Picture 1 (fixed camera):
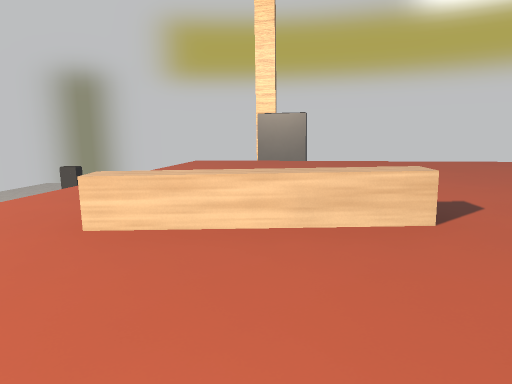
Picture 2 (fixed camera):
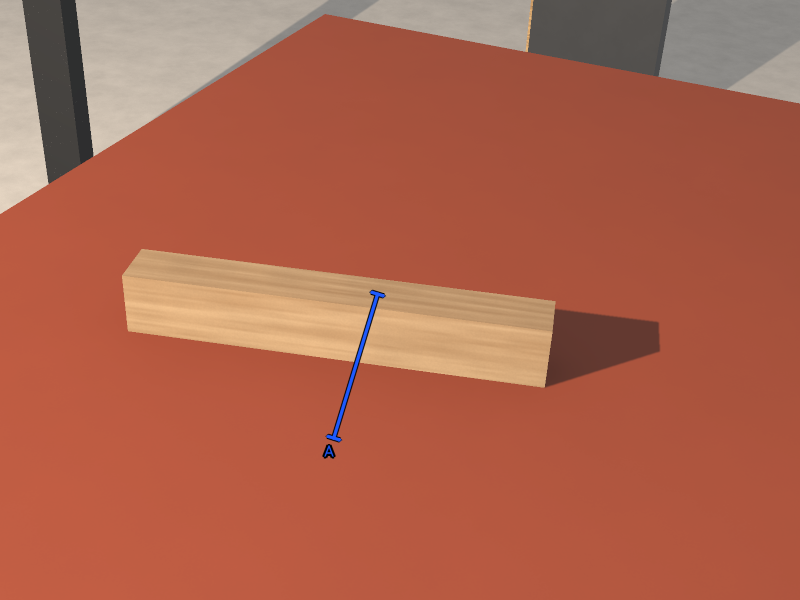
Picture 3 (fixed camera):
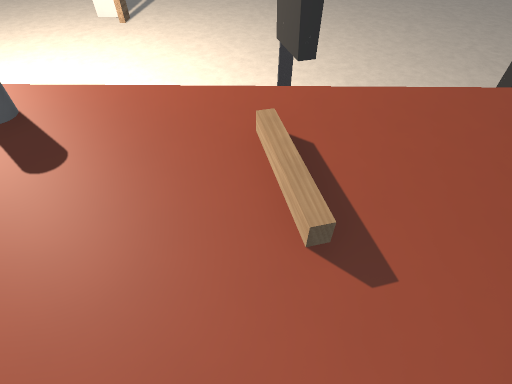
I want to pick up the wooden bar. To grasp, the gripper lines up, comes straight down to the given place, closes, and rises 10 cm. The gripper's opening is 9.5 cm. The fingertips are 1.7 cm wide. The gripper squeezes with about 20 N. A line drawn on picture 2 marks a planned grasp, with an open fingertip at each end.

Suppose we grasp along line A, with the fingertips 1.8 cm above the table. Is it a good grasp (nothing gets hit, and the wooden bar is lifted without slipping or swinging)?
Yes.

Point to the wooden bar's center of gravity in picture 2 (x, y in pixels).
(337, 316)
